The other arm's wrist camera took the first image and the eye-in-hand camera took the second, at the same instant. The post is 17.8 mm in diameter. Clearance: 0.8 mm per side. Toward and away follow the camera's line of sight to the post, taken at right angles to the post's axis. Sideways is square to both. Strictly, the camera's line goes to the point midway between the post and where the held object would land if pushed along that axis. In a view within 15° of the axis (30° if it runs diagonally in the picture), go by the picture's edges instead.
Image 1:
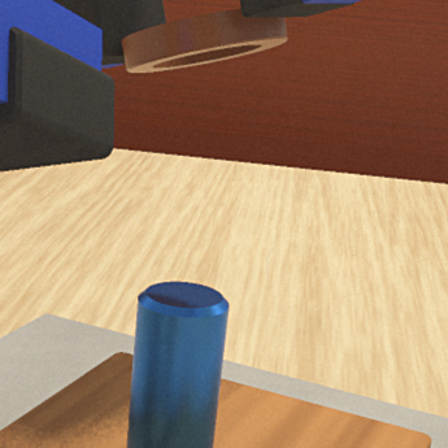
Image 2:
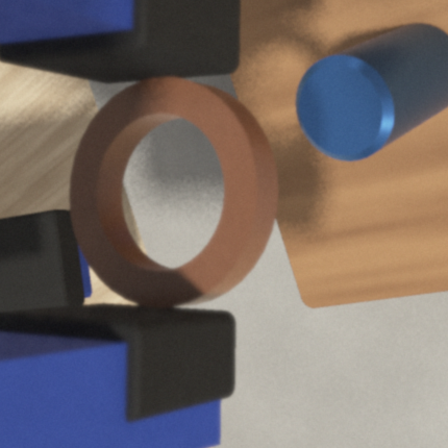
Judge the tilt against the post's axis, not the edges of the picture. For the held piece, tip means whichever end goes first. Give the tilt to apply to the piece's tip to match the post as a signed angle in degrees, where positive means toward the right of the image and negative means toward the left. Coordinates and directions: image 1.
-15.1°

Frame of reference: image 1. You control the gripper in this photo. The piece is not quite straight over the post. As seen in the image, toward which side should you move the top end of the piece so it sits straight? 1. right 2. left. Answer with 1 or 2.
1

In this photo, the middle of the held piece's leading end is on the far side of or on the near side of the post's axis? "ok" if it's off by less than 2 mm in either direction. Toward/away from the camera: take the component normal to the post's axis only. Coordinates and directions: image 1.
ok

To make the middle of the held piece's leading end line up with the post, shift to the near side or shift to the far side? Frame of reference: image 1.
Far side

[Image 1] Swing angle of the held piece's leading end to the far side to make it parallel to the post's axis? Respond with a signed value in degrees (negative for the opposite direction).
11.4
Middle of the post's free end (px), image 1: x=184, y=294
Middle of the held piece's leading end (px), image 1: x=206, y=56
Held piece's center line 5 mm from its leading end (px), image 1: x=202, y=27
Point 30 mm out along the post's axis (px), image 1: x=199, y=138
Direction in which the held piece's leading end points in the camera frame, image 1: [0.18, 0.97, 0.18]
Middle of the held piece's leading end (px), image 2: x=182, y=193
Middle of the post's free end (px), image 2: x=339, y=110
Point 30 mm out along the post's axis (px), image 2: x=245, y=158
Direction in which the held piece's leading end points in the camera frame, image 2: [0.51, 0.04, 0.86]
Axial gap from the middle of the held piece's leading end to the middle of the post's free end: 44.5 mm
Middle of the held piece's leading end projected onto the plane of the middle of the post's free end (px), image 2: x=335, y=114
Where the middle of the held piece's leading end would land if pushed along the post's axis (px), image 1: x=184, y=296
